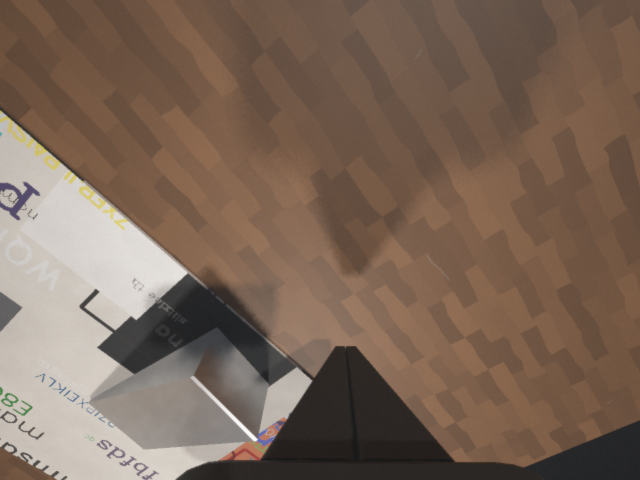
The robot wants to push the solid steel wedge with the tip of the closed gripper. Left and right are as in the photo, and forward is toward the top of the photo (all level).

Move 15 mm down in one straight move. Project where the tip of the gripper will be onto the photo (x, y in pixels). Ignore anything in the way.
(343, 337)

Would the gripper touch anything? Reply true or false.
false
